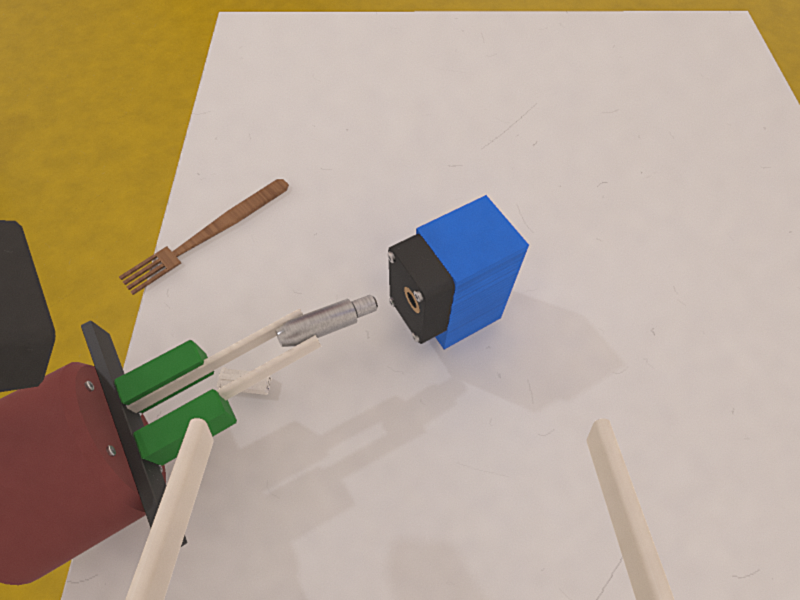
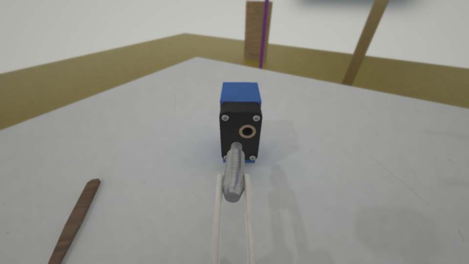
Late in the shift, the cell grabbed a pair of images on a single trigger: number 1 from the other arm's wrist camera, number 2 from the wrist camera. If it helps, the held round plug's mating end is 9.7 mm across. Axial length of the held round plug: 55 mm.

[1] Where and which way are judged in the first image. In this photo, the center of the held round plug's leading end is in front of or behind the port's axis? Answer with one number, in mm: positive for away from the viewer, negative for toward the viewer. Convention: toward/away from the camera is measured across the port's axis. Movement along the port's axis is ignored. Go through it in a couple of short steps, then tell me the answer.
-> The first image: tip at (375, 302), port at (411, 300)
The second image: tip at (236, 145), port at (247, 131)
Let g be the gap along the axis, d the offset away from the first image's camera, and s the offset downward in the first image
s ≈ -8.1 mm
In the first image it looks 18.3 mm out along the axis: 0.96 g + 0.27 d = 18.3
In the second image it looks -10.1 mm across the axis (right is positive): -0.52 d + 0.85 s = -10.1
Solving: g = 17.3 mm, d = 6.2 mm
Final answer: 6.2

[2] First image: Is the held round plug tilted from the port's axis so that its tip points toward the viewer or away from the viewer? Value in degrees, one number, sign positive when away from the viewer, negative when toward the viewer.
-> 6

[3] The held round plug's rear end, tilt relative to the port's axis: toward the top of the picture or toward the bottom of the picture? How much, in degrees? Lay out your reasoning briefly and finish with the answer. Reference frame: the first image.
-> Tip at (375, 302)
50 mm back along its center line: (287, 335)
If it were straight, that would be at (290, 344)
The difference has a component of 9.8 px toward the top of the picture
At about 1.94 px/mm, that's 9.8 / 1.94 = 5.1 mm
Its rear end leans asin(5.1 / 50) = 6° that way, so its tip points toward the bottom of the picture
Final answer: up, 6°

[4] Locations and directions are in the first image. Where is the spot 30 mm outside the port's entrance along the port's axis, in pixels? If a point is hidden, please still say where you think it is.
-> (362, 325)

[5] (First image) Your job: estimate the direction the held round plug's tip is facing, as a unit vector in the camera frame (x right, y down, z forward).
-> [0.88, -0.34, 0.34]

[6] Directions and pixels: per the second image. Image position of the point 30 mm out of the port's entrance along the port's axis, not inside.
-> (249, 154)

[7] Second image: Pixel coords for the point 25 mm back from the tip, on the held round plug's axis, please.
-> (235, 164)

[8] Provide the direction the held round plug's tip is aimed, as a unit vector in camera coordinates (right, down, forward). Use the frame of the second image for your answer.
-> [0.06, -0.51, 0.86]

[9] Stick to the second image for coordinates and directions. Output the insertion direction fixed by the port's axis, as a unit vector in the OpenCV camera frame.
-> [0.02, -0.62, 0.78]

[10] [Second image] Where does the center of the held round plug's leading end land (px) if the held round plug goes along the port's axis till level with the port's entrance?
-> (236, 133)

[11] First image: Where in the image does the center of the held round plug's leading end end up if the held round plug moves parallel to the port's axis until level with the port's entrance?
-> (402, 288)
